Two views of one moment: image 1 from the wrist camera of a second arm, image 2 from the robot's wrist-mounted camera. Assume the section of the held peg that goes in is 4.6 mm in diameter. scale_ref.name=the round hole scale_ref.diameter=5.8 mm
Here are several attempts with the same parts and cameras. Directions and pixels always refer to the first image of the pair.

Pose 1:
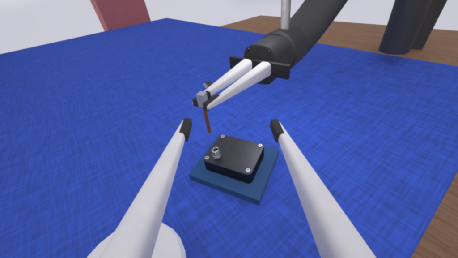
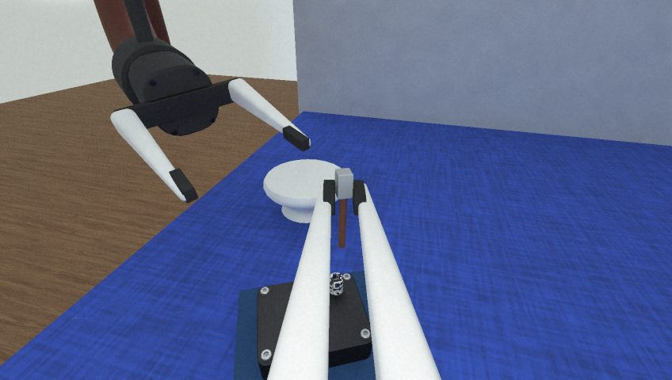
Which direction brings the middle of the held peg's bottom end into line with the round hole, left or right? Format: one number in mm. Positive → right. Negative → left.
2

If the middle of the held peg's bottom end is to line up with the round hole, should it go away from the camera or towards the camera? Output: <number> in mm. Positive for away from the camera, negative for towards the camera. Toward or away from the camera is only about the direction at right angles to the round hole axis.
-2

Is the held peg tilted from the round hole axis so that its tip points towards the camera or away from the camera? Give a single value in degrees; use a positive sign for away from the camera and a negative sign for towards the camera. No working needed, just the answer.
0

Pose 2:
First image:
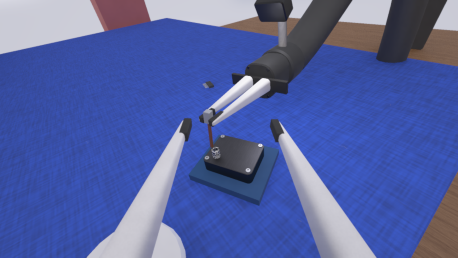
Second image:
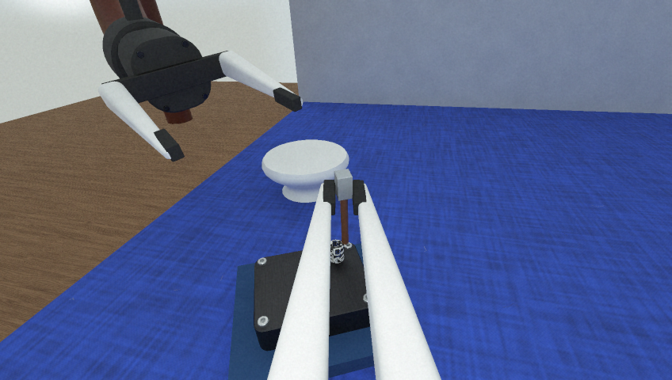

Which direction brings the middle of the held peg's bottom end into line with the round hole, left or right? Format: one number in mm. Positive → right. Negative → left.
4

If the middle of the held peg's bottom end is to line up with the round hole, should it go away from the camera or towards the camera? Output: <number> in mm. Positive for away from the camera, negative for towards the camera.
-5

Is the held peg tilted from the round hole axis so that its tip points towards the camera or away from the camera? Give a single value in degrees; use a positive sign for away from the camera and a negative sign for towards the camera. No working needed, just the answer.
-4

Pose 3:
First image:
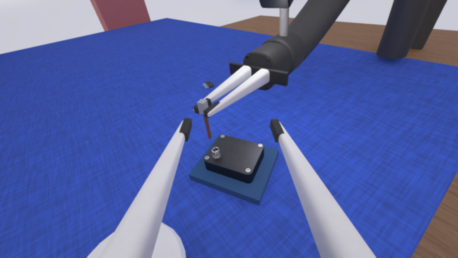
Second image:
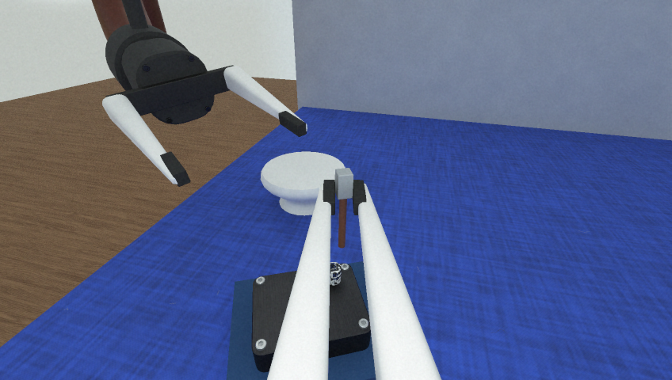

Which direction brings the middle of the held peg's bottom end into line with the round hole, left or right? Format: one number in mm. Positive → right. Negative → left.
3

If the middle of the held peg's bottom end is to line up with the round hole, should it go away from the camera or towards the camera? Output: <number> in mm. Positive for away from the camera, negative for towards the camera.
-4

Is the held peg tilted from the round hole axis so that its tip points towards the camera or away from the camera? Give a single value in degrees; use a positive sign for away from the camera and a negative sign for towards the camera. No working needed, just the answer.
0

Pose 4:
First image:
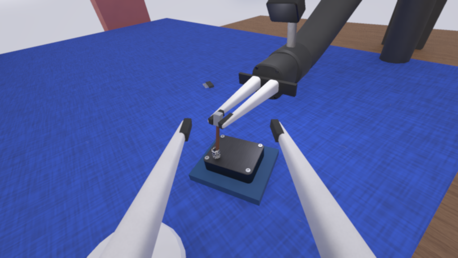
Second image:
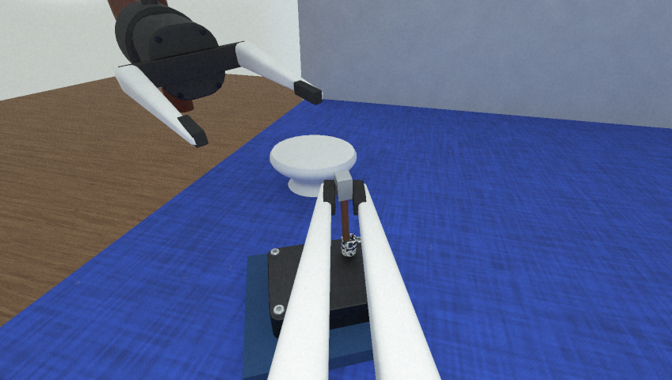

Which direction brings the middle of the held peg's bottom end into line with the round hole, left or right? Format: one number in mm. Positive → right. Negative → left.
-3

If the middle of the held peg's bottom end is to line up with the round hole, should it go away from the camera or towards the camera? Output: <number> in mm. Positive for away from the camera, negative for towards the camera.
1

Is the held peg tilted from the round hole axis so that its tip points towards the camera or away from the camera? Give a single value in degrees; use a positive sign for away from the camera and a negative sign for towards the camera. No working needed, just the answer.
-3

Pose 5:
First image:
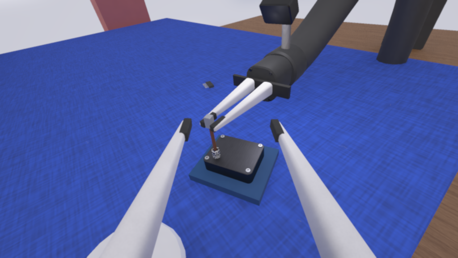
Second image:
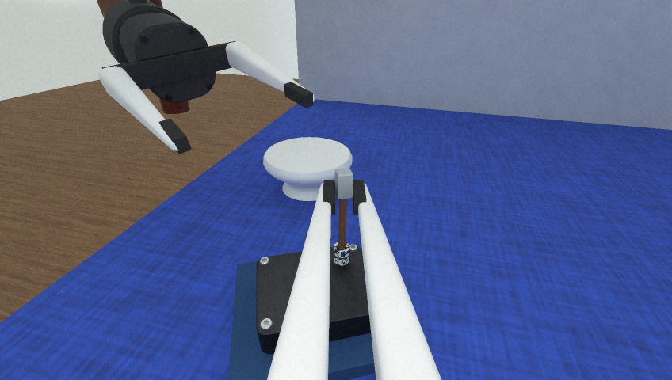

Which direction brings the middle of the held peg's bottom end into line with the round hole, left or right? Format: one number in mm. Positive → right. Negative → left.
0

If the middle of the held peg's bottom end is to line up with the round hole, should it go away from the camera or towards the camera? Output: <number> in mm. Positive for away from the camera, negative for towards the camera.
0

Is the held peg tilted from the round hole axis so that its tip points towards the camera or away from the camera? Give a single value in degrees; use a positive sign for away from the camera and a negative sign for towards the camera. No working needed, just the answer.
0

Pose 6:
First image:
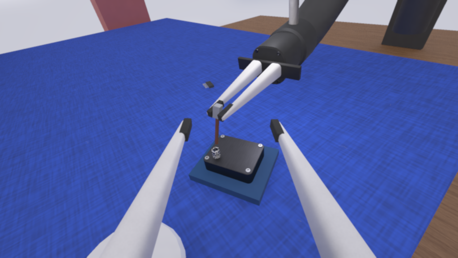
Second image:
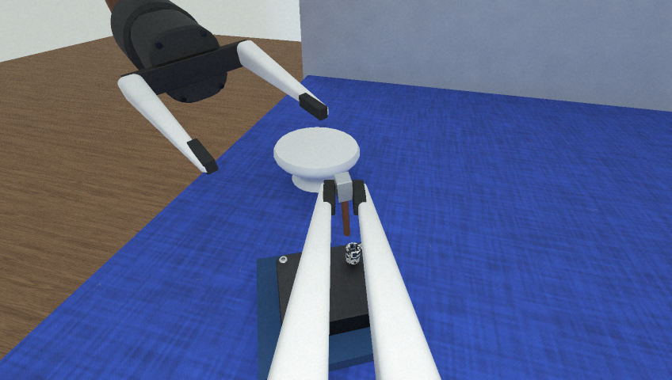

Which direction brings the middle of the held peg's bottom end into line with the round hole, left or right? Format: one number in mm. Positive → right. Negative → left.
-3

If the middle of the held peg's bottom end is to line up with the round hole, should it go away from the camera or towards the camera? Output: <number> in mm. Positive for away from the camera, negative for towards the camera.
4

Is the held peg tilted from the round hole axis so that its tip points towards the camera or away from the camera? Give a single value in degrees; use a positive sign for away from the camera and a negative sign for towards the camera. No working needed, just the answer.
-2
